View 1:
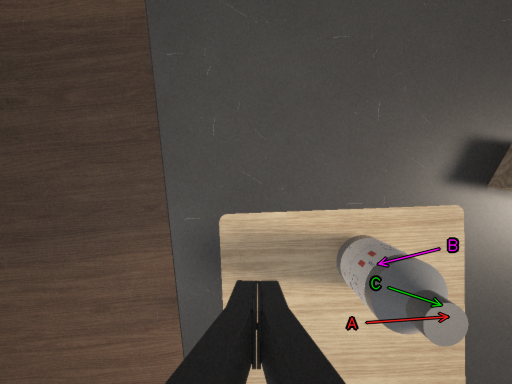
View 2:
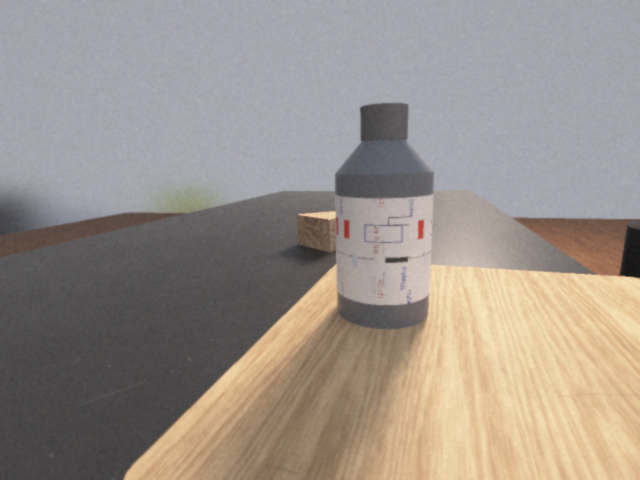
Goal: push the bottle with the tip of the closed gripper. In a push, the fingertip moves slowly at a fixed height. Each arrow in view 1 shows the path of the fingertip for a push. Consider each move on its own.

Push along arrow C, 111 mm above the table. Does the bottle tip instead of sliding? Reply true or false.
true

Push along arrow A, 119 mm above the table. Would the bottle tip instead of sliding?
Yes
